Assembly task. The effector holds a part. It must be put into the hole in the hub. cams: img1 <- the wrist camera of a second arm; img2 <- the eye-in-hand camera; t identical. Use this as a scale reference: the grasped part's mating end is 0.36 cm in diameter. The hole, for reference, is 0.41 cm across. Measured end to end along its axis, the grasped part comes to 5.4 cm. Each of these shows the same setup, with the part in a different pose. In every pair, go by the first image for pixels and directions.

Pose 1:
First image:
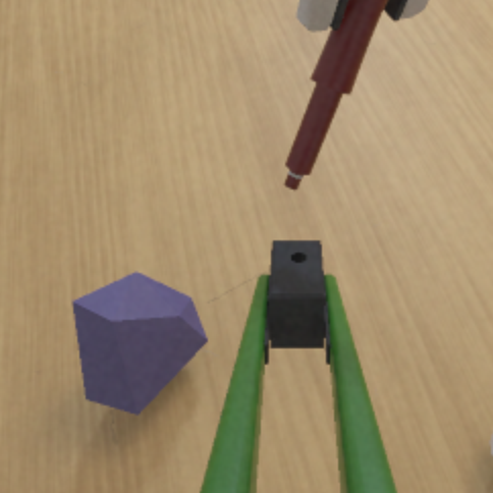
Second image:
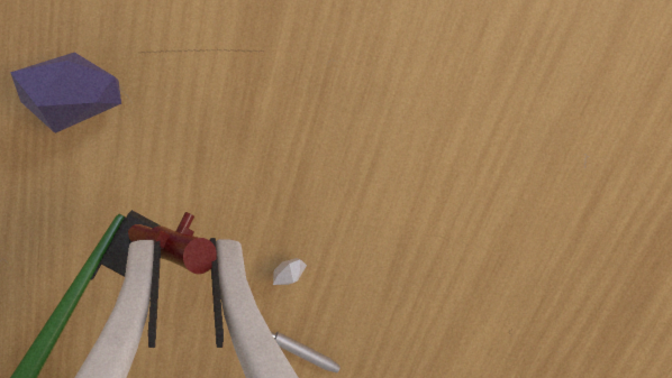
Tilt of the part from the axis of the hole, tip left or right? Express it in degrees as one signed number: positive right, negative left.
-21.2

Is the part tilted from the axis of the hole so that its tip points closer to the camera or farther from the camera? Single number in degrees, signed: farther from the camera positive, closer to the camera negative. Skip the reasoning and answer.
-11.3
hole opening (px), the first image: [298, 257]
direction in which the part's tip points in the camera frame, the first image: [-0.34, 0.87, 0.35]

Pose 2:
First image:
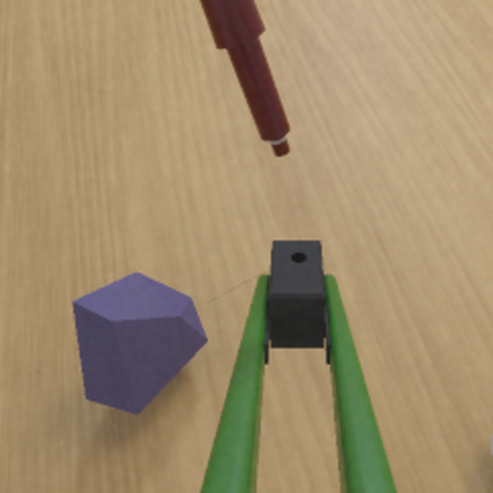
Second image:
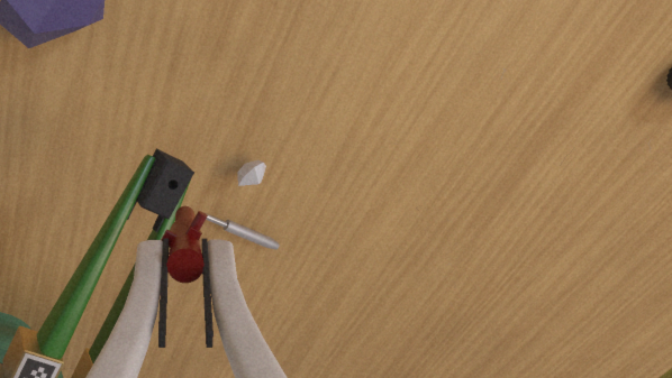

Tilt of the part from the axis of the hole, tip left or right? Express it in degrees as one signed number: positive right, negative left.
16.6

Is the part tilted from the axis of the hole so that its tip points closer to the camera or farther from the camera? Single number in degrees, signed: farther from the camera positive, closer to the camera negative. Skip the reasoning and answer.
3.2
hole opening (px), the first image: [298, 257]
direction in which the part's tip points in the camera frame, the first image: [0.31, 0.77, 0.56]

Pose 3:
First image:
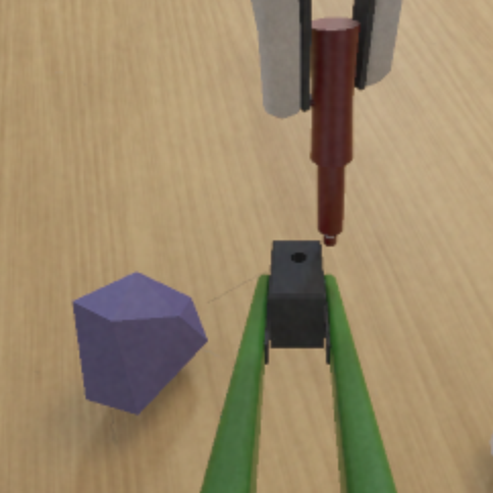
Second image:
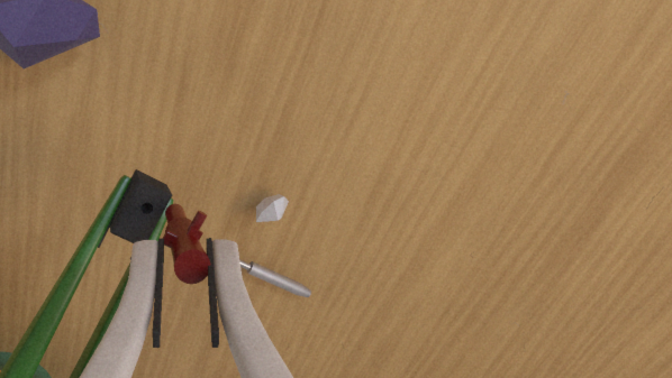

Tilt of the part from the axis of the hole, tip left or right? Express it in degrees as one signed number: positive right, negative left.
1.1

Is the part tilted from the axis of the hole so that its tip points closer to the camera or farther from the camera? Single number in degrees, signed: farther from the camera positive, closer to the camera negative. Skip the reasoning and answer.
2.4
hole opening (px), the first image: [298, 257]
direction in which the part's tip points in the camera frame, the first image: [0.05, 0.82, 0.57]

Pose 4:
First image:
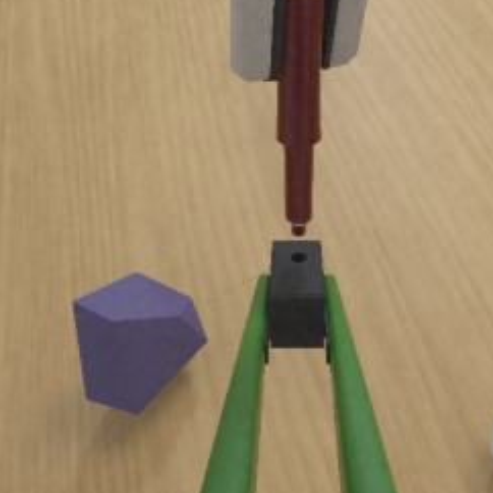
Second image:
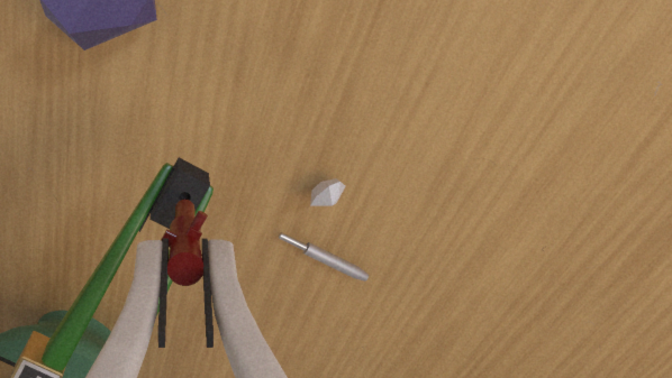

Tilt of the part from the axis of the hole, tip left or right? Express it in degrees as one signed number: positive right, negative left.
-0.2

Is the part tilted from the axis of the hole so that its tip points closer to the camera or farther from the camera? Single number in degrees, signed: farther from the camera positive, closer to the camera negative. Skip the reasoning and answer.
-0.1
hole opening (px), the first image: [298, 257]
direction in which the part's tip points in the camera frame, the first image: [0.02, 0.84, 0.54]
